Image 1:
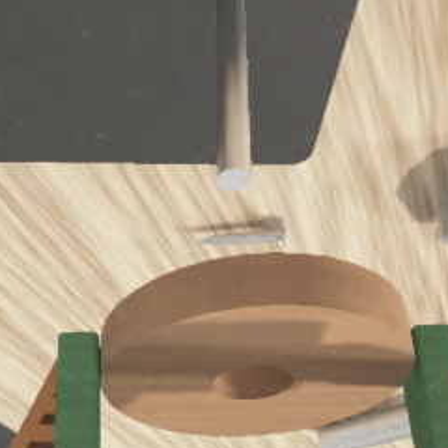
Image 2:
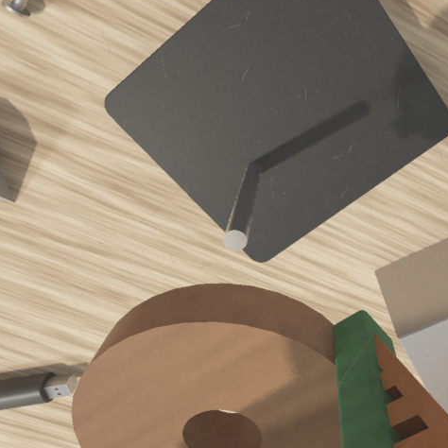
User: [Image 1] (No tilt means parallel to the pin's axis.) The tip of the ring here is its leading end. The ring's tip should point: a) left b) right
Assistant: b

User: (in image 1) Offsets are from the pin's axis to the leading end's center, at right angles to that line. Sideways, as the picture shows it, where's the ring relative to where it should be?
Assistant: Too far right

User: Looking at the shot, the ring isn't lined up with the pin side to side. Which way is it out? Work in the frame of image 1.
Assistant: Right

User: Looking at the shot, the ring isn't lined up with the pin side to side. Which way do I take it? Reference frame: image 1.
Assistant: Left

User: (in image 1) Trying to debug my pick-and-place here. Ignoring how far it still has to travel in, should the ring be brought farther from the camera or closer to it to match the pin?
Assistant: Farther
